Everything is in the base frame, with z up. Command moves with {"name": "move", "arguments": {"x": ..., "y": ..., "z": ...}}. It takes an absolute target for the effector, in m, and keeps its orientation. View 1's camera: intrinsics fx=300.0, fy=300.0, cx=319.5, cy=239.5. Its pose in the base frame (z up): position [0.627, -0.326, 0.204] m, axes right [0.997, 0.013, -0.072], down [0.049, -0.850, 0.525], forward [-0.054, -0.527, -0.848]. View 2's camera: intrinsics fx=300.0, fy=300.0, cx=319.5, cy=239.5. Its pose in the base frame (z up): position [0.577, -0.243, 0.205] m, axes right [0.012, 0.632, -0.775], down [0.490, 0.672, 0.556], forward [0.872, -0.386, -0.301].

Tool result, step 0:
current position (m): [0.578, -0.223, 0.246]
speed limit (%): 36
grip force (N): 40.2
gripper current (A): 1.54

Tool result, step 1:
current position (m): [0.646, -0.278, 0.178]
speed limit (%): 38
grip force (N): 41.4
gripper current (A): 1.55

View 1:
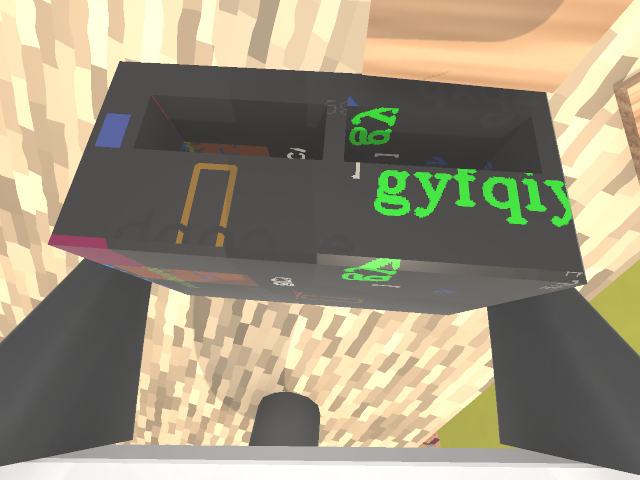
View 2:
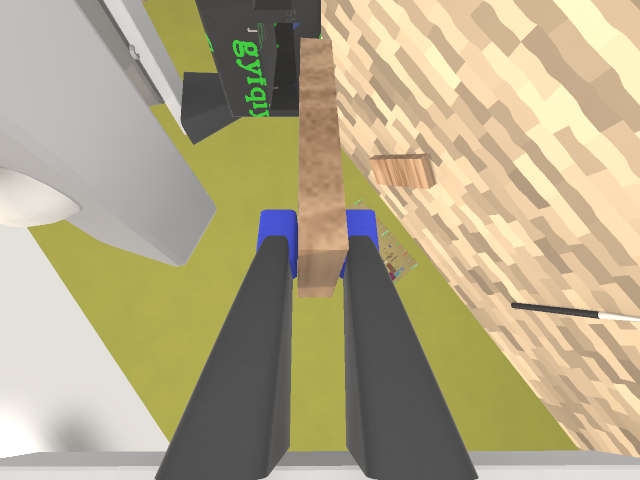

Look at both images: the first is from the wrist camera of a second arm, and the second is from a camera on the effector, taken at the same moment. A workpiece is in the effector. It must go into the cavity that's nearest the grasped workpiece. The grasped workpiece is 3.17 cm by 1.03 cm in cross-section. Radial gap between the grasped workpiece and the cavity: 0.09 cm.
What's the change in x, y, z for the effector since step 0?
[0.068, -0.055, -0.068]
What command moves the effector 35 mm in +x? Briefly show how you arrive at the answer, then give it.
Now at [0.646, -0.278, 0.178]
Move by [0.035, 0.000, 0.000]
x: 0.646 + 0.035 = 0.681
y: -0.278 + 0.000 = -0.278
z: 0.178 + 0.000 = 0.178
Final answer: {"name": "move", "arguments": {"x": 0.681, "y": -0.278, "z": 0.178}}
